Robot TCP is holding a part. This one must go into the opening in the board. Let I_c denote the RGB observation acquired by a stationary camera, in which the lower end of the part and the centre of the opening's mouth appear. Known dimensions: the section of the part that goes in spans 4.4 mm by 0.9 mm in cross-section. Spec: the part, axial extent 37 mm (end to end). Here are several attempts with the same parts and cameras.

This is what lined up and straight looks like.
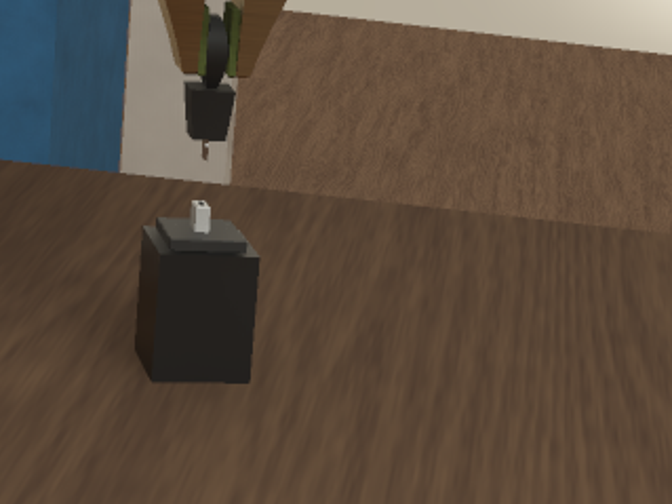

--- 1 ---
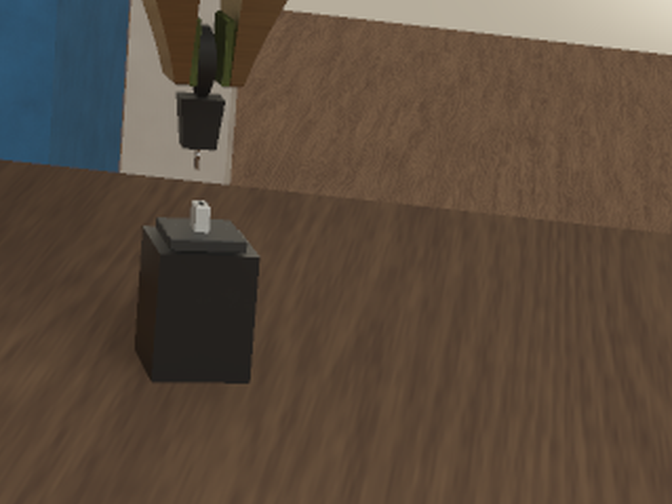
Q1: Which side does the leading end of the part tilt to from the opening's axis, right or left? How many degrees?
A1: Right, 1°

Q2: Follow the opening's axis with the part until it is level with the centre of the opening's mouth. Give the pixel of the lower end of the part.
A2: (194, 198)

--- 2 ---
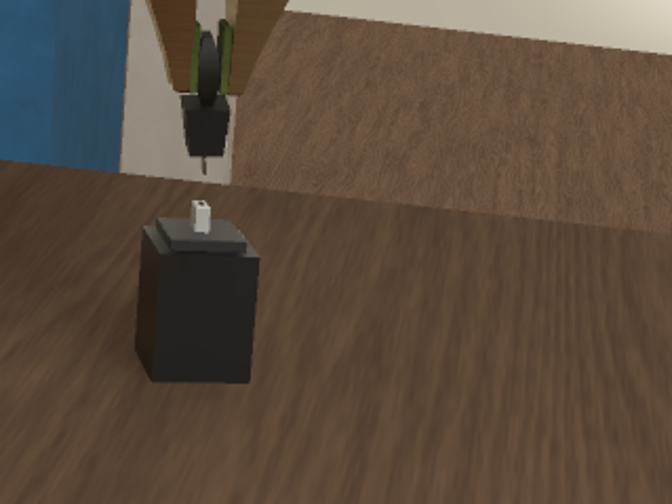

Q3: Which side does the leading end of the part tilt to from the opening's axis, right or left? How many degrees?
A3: Right, 3°

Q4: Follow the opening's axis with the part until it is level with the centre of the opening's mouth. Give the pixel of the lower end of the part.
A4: (201, 203)

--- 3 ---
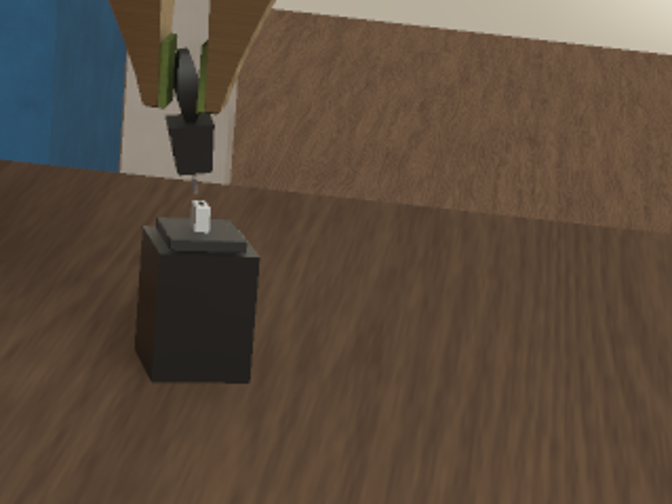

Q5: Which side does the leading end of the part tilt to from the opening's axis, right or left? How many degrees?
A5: Right, 8°

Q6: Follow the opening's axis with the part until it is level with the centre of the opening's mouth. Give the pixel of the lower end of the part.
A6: (194, 201)

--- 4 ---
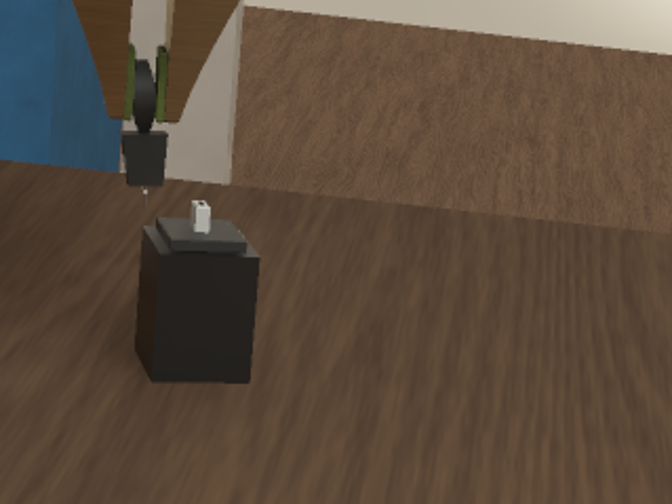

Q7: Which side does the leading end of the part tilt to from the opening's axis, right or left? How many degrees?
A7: Right, 5°

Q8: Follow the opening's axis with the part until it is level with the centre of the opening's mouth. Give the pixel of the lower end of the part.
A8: (145, 209)

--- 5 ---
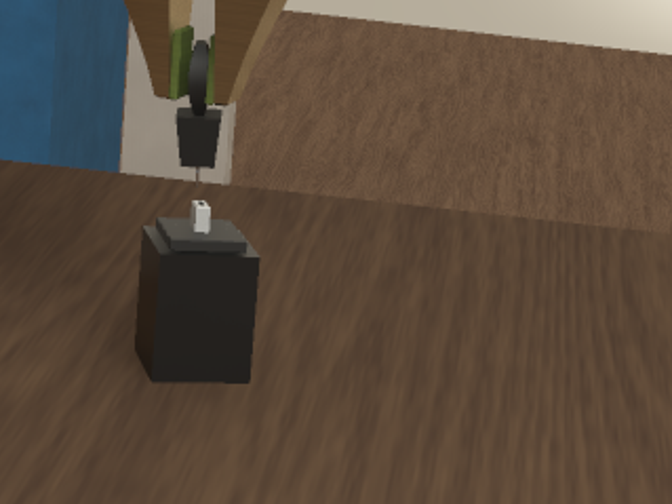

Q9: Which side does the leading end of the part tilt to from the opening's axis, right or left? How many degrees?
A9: Right, 2°

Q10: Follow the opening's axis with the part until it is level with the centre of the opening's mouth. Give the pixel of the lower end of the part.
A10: (195, 203)

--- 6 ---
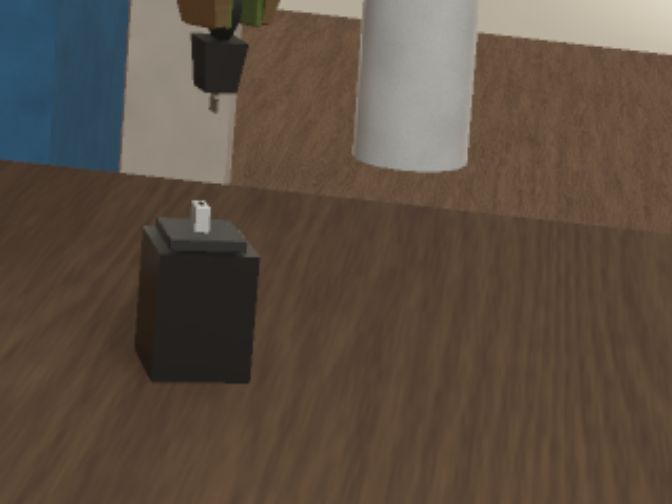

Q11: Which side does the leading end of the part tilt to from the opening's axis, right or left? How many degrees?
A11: Left, 1°

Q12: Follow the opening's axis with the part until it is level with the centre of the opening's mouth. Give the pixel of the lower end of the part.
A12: (206, 204)

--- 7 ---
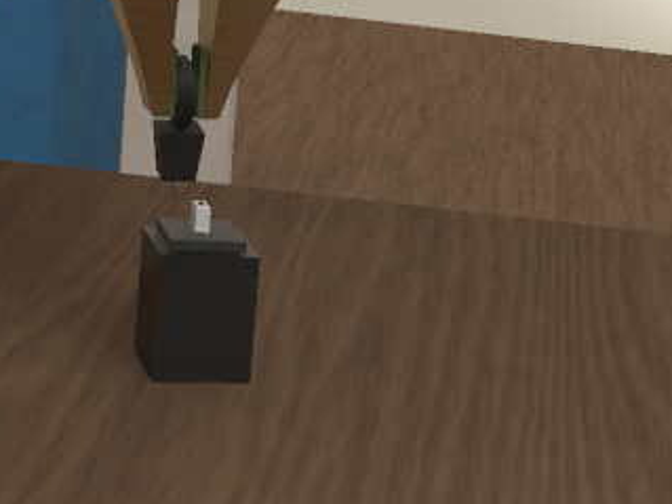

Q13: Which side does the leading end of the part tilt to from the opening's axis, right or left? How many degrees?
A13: 0°

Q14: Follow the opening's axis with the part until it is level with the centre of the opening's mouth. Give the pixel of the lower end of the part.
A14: (174, 197)
